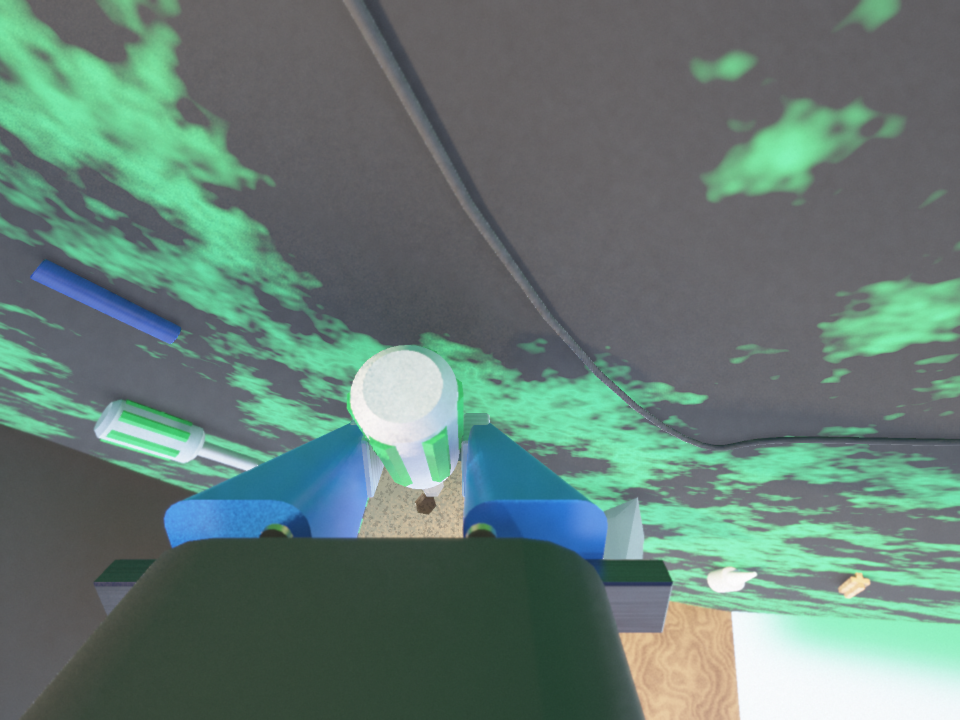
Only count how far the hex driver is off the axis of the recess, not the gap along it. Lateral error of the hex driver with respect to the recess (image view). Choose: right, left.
Right
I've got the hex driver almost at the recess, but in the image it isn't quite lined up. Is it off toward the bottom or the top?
top
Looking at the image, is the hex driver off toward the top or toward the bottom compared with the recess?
It's off toward the top of the image.
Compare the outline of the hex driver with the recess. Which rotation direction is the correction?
Clockwise
